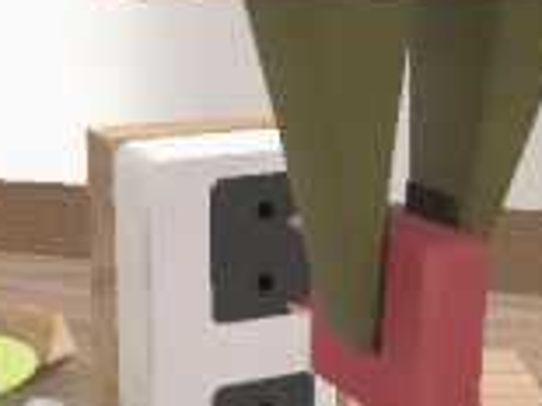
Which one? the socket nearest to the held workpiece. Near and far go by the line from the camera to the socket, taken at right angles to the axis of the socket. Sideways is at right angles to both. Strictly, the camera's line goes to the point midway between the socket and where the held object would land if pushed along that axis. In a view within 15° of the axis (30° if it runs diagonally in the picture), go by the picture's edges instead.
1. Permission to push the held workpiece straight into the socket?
Yes. It's lined up and straight, so push it straight in.
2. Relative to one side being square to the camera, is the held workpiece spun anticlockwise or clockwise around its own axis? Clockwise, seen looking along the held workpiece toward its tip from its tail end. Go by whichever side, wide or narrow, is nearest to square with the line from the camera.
anticlockwise
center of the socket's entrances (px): (265, 247)
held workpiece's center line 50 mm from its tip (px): (416, 326)
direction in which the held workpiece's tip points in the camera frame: [-0.39, -0.21, 0.90]
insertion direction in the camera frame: [-0.39, -0.21, 0.90]
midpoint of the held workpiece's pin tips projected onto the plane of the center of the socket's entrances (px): (265, 248)
